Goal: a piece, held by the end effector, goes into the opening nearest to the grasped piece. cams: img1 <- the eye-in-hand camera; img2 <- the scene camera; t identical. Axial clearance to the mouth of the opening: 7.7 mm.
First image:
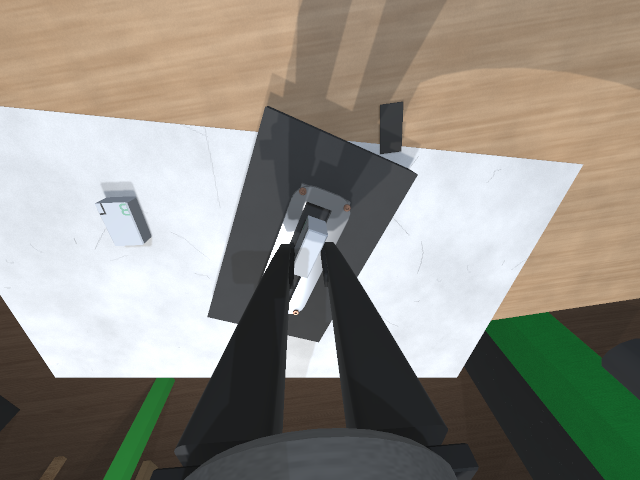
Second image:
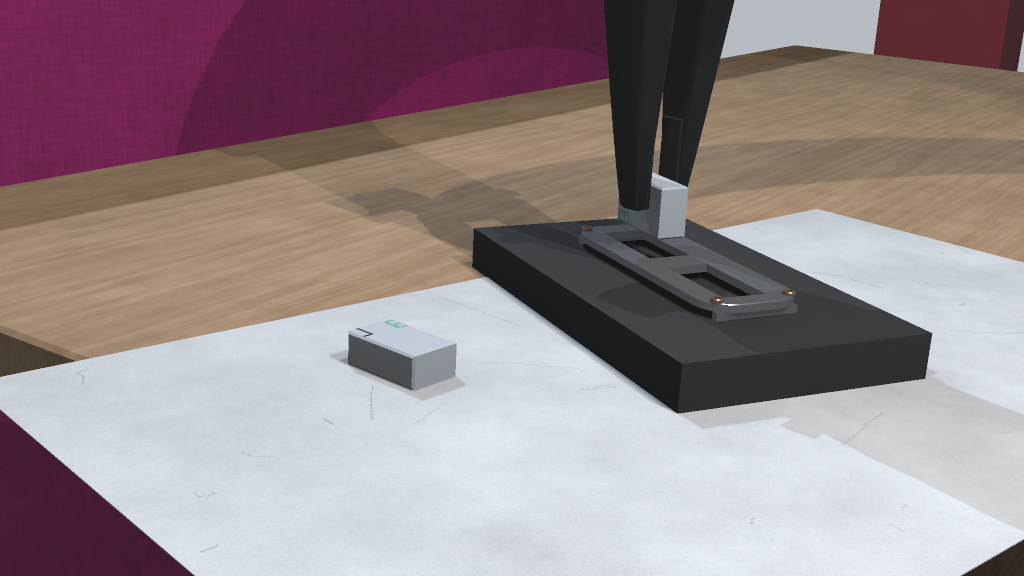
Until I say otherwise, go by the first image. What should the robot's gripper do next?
Shift the piece 2.7 mm toward the viewer. Then slide it straight in.
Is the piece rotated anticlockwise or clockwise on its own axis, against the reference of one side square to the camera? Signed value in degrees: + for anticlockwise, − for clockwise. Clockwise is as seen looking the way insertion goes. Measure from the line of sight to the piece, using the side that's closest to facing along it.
-23
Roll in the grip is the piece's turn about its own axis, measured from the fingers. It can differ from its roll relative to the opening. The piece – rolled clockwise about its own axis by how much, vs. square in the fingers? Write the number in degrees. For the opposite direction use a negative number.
23
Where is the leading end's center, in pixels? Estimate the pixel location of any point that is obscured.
(307, 238)
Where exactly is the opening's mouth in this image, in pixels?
(308, 230)
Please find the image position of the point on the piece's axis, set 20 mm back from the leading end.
(308, 253)
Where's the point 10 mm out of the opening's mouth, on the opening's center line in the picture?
(309, 237)
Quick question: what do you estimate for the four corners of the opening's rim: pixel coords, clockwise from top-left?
(306, 201), (332, 210), (310, 256), (287, 249)
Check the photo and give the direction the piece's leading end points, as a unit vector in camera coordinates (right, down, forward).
[-0.06, -0.48, 0.87]
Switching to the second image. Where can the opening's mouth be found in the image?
(645, 243)
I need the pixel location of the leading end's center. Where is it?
(649, 228)
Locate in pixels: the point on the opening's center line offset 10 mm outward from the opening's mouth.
(647, 222)
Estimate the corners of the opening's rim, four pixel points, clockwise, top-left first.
(603, 232), (640, 230), (689, 255), (650, 258)
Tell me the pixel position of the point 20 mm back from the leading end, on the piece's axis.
(653, 184)
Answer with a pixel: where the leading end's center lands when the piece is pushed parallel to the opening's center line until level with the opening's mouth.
(648, 245)
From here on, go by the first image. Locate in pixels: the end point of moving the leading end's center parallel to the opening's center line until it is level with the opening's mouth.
(307, 234)
